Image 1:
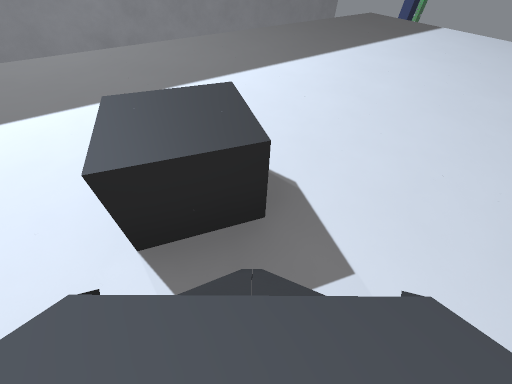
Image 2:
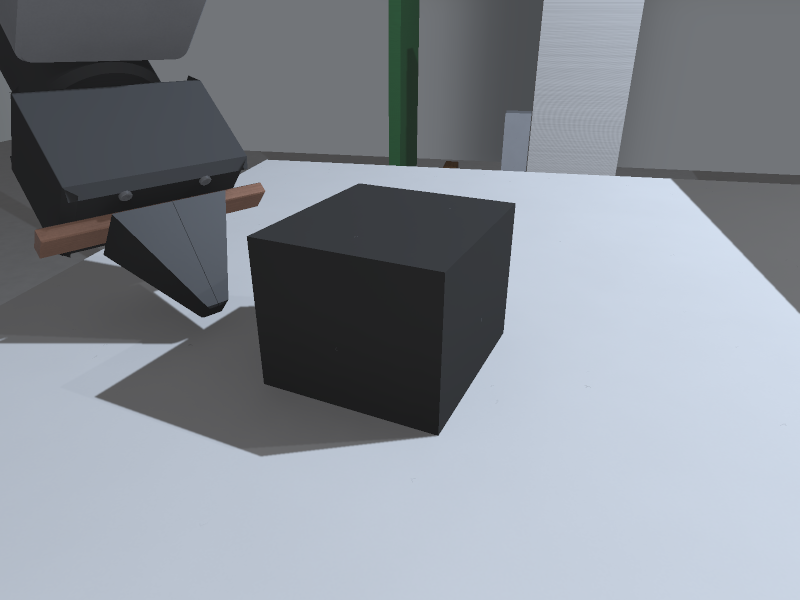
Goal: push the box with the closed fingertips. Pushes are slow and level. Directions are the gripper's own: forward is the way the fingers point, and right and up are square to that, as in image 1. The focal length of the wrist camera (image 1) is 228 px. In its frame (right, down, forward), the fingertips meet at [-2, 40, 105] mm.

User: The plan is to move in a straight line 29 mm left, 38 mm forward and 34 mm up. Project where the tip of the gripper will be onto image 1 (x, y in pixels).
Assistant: [205, 196]

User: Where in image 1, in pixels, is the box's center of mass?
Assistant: [187, 160]

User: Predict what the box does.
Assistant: It slides along with almost no turn.

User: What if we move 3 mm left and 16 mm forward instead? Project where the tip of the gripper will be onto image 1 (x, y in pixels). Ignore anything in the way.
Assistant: [246, 265]

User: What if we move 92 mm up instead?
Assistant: [254, 70]
